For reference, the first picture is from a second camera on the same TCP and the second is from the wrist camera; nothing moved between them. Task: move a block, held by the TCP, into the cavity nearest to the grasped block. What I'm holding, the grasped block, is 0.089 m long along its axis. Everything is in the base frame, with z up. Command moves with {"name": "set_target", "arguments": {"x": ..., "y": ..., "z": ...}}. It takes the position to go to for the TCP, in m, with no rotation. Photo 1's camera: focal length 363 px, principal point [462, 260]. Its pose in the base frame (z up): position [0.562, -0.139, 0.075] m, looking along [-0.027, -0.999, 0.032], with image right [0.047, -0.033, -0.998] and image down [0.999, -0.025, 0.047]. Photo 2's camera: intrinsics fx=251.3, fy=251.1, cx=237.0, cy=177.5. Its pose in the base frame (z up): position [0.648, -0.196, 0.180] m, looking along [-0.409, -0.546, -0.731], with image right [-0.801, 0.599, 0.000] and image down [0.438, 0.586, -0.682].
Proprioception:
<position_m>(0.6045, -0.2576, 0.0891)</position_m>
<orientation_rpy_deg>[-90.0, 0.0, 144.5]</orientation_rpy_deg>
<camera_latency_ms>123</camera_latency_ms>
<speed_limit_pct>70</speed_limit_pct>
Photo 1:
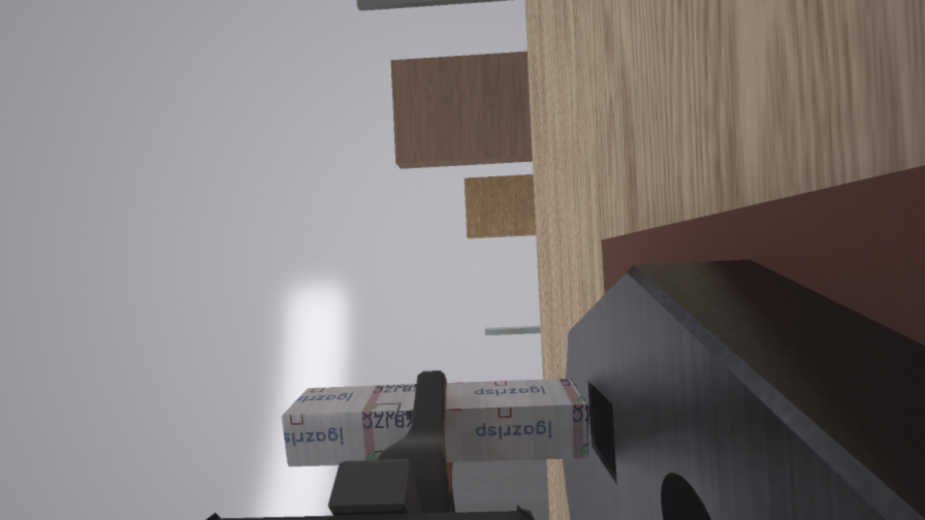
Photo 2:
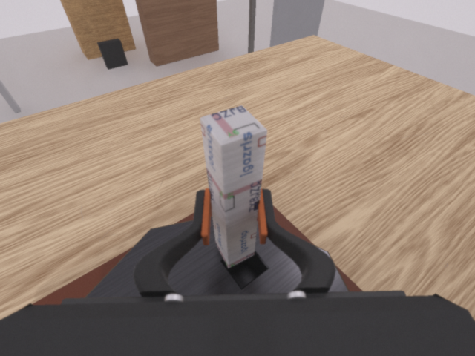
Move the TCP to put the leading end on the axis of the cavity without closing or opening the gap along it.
{"name": "set_target", "arguments": {"x": 0.6042, "y": -0.2484, "z": 0.0891}}
